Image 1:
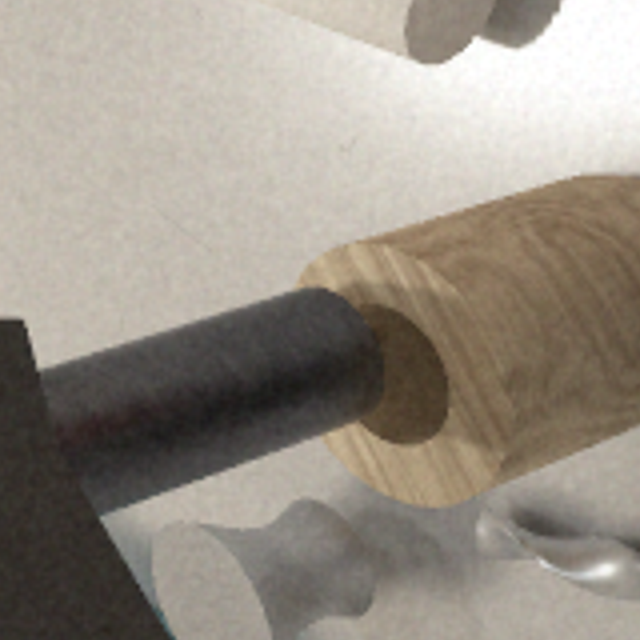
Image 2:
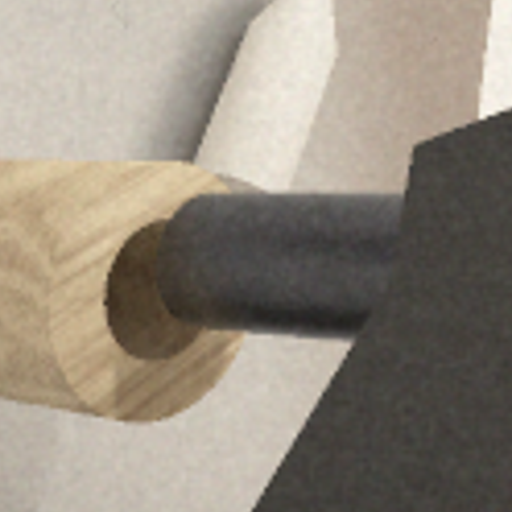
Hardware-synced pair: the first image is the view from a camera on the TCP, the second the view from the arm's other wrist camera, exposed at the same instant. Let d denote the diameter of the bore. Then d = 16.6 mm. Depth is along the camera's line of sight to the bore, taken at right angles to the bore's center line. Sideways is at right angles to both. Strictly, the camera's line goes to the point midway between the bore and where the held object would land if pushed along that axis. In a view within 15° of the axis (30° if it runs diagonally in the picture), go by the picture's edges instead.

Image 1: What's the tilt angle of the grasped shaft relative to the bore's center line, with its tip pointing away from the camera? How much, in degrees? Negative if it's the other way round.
-1.2
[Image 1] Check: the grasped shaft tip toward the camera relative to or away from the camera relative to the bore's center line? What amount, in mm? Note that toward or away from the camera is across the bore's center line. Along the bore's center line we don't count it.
Away, 2 mm
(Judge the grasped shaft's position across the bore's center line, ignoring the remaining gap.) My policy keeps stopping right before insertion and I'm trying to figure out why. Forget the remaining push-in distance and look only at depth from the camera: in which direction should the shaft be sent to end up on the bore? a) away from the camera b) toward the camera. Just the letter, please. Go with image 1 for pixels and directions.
b
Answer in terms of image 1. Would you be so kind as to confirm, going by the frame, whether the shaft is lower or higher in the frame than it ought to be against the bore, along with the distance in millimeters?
Higher, 4 mm
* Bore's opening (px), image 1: (385, 374)
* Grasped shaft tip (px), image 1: (336, 351)
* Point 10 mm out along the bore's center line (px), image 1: (317, 399)
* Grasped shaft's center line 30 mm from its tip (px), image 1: (116, 426)
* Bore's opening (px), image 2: (163, 289)
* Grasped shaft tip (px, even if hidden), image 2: (203, 259)
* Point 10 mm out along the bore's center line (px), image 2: (221, 294)
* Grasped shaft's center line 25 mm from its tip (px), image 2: (359, 266)
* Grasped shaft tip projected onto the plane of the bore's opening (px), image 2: (185, 258)
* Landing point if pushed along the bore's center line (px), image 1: (357, 344)
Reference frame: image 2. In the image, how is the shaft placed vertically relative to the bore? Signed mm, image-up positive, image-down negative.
+4 mm
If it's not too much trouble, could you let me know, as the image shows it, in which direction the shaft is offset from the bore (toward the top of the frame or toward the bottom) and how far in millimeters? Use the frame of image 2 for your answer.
Toward the top of the frame, 4 mm
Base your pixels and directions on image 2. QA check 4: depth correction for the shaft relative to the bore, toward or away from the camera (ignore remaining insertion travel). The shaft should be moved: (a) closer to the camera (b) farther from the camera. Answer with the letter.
a
